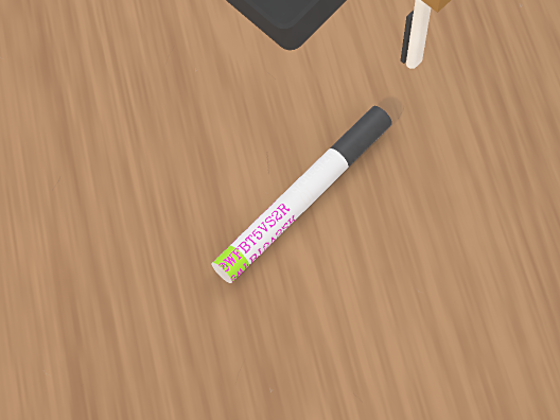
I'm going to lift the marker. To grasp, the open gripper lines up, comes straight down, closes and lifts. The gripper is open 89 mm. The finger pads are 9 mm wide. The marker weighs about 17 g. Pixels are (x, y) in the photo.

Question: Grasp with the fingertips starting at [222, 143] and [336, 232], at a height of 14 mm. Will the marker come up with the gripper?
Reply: No.
